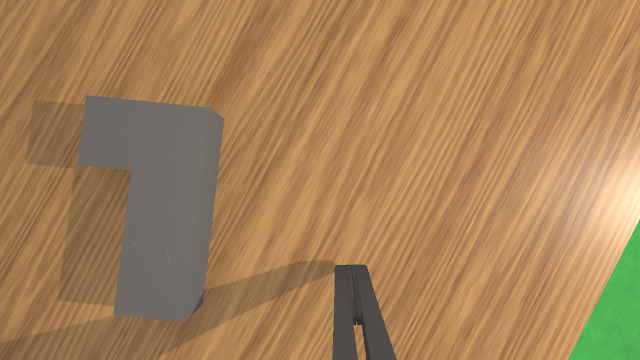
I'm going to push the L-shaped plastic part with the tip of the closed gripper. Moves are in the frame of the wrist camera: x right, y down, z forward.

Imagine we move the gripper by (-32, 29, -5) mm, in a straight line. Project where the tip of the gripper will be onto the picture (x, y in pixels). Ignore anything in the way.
(264, 351)

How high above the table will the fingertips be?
10 mm

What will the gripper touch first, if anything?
Nothing
